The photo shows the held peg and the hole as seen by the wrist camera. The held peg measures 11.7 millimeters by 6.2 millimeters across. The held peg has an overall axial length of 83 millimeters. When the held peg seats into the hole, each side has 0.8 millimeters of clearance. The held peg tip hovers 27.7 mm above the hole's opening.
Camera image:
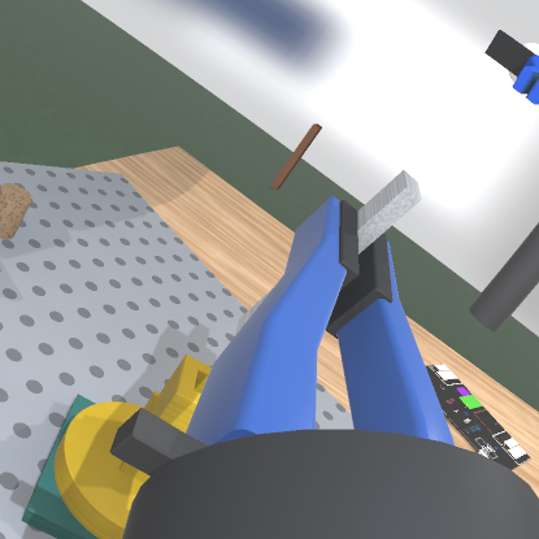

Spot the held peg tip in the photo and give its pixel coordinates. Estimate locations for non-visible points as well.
(243, 333)

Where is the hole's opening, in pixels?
(205, 384)

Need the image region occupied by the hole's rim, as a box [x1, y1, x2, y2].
[193, 369, 215, 399]

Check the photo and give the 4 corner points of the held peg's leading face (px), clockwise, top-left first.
(239, 318), (252, 328), (248, 349), (234, 340)

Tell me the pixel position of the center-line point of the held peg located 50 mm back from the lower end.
(338, 249)

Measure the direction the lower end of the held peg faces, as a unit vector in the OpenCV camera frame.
[-0.69, 0.61, 0.39]

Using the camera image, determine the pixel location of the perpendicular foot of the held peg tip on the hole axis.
(241, 333)

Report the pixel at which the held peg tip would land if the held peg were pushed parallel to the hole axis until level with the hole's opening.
(206, 384)

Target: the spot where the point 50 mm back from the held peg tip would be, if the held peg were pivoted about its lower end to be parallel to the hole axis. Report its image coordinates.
(322, 225)

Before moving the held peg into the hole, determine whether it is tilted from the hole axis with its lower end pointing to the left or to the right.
left

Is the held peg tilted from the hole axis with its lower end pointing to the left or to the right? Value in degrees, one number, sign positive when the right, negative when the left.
-10

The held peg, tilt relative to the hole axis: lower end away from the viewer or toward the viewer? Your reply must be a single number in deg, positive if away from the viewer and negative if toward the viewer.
8

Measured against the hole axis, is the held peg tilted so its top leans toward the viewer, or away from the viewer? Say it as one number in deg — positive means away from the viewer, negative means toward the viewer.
-8

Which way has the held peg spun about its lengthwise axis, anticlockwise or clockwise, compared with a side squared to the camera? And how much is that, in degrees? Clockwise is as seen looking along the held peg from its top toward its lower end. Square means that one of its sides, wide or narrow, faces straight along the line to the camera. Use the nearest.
anticlockwise, 23 deg
